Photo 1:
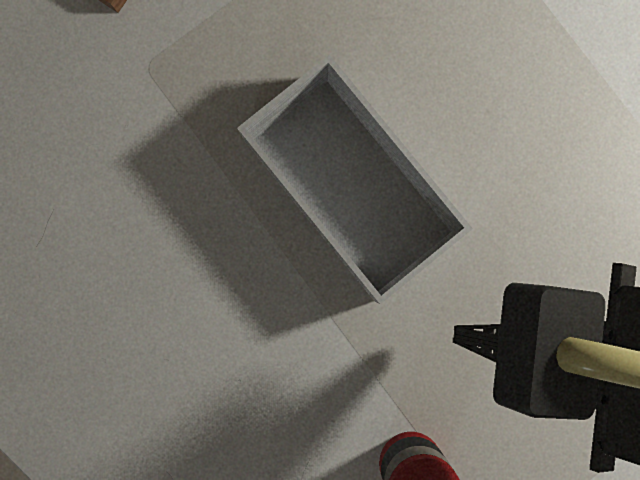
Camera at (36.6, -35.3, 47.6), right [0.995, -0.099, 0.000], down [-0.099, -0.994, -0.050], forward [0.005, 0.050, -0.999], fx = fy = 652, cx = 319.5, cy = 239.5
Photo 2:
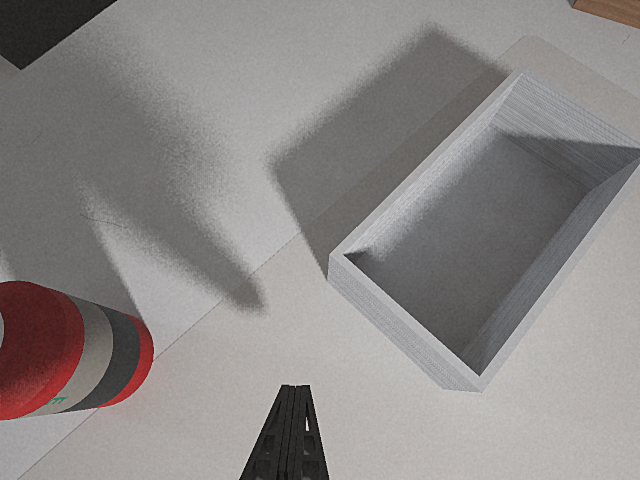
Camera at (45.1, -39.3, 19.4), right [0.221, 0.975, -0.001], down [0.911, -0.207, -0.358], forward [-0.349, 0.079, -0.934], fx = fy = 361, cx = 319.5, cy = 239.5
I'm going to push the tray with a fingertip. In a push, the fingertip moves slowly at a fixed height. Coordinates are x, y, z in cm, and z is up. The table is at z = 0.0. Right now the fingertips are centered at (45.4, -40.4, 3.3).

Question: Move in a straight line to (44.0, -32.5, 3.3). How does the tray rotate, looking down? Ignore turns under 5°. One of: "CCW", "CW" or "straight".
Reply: CCW

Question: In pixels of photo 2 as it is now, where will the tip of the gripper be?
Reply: (464, 315)

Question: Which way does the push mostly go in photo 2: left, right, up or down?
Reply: right

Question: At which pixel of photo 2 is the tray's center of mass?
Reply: (478, 224)
